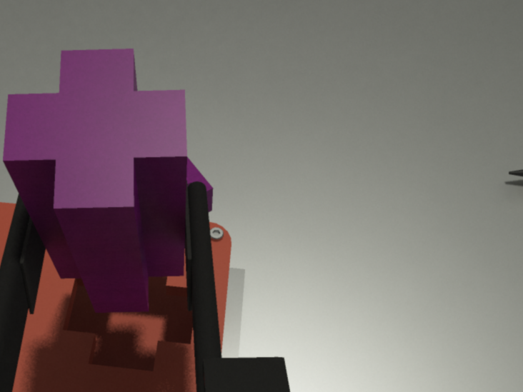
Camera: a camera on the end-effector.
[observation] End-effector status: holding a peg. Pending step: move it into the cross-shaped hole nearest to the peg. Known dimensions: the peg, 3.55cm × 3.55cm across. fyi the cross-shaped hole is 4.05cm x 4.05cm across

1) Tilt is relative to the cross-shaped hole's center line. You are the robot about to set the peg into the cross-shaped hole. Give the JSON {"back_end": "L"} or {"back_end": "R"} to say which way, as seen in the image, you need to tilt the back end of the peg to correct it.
{"back_end": "R"}
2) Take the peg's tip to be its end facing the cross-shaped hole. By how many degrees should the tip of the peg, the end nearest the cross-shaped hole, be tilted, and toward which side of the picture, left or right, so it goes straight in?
2° to the left
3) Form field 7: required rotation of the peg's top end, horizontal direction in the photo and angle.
Right, 2°
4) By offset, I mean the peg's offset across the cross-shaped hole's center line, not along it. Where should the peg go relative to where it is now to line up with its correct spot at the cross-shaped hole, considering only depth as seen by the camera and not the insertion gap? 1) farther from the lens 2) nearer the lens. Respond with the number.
2
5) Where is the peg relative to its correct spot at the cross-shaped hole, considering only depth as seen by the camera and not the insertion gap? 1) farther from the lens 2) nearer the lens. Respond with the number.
1
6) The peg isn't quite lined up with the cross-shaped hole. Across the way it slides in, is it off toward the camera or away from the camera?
away
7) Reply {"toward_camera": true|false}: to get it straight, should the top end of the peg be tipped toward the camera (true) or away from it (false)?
{"toward_camera": false}
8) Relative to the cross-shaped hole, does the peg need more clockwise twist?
Yes.
